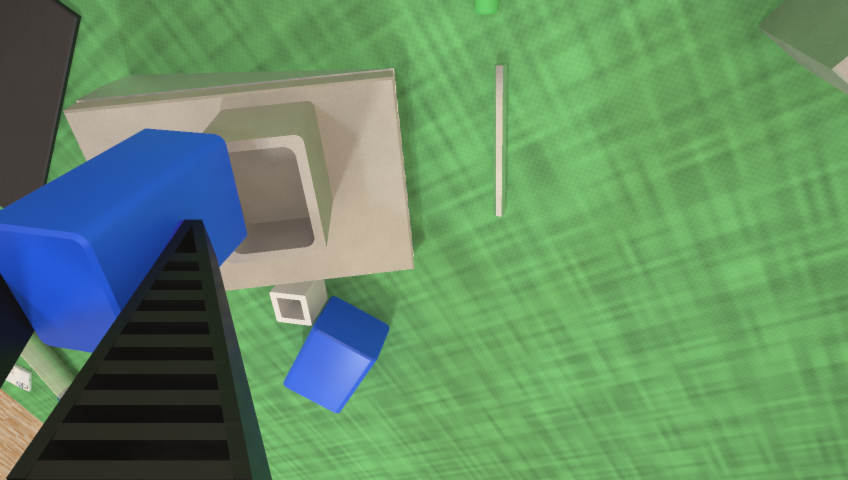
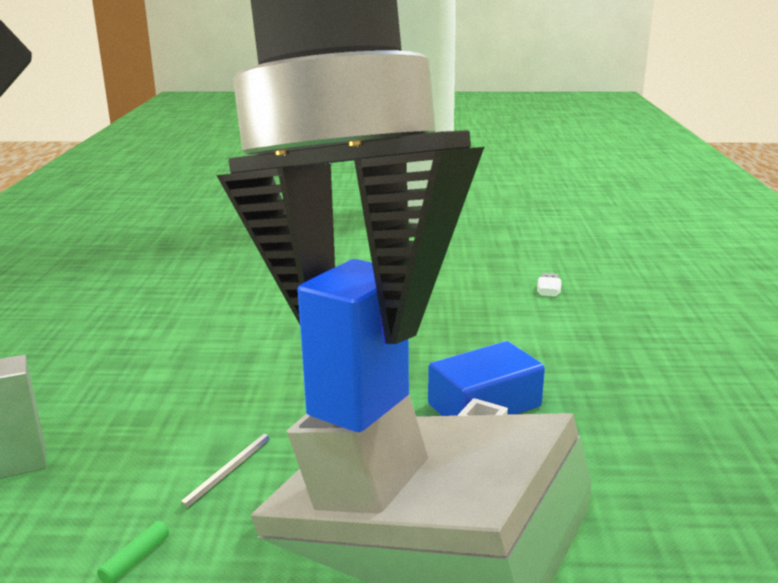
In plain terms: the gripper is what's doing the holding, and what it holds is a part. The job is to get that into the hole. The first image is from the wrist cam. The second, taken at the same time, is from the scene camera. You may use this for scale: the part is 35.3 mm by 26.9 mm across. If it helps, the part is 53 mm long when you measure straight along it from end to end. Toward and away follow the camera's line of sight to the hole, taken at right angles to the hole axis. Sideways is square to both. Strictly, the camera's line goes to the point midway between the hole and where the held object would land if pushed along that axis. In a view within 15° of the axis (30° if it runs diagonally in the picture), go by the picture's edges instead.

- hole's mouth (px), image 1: [262, 203]
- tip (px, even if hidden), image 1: [198, 185]
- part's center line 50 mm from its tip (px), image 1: [70, 289]
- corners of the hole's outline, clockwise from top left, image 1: [200, 155], [293, 145], [316, 245], [233, 255]
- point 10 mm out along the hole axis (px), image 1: [256, 218]
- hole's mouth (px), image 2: [347, 406]
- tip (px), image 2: [358, 404]
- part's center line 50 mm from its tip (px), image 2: [354, 285]
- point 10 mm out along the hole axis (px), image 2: [340, 384]
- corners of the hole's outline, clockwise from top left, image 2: [295, 428], [343, 387], [397, 384], [351, 427]
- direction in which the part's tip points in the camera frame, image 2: [0.02, 0.92, 0.38]
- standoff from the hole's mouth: 6 mm
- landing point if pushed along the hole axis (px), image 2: [363, 418]
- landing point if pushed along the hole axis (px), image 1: [203, 176]
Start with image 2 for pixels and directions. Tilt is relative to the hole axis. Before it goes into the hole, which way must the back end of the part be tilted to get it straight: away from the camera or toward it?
The back end must be tilted 10° away from the camera.
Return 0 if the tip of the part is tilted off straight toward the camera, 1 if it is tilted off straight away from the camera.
1
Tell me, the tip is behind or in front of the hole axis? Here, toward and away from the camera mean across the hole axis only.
in front
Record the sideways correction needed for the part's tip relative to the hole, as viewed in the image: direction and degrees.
Right, 14°
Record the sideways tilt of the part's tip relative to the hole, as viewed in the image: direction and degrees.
Left, 14°
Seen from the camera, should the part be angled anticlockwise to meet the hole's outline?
Yes
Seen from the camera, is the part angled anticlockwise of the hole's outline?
No
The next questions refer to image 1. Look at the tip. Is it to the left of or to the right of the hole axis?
left
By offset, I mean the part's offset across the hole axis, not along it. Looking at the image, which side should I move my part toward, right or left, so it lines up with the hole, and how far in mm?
Right, 19 mm
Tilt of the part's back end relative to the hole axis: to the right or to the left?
left
